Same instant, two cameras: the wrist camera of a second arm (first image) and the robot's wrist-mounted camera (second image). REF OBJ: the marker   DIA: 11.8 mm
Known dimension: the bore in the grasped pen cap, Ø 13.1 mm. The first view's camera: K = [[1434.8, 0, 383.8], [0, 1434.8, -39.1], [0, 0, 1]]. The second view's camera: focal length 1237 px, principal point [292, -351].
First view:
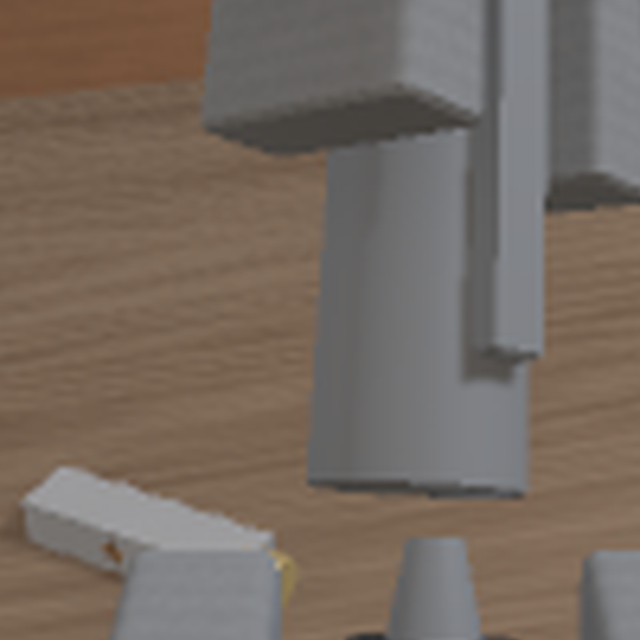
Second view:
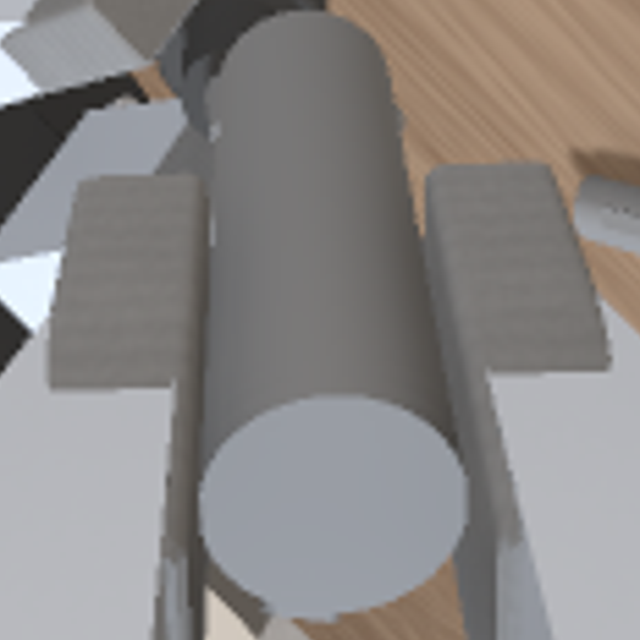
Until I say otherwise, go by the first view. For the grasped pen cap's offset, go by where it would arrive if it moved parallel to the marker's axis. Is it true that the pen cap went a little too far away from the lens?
Yes

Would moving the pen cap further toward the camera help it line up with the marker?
Yes

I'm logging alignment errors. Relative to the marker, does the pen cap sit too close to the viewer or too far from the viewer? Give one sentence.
It sits too far from the viewer.

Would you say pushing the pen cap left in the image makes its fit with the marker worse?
Yes

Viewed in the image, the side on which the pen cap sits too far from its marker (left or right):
Left

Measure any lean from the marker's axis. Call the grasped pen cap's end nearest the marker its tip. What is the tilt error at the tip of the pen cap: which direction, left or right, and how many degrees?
Left, 1.7°

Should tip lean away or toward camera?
away

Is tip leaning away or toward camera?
toward
